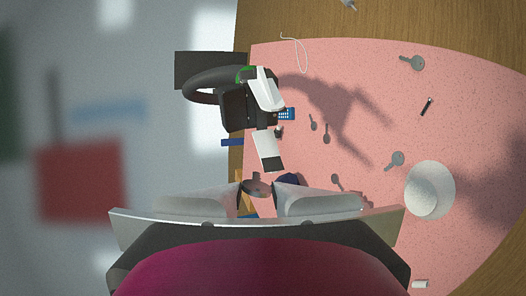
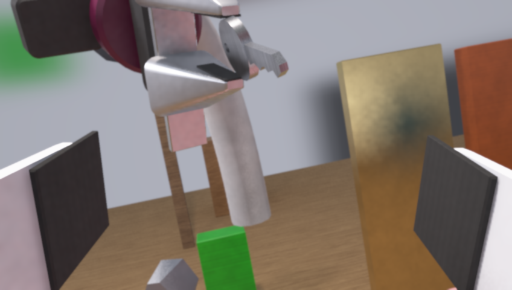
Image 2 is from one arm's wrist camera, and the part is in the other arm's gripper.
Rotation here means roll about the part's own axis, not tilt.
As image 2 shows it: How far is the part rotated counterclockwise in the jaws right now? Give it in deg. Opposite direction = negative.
15.3
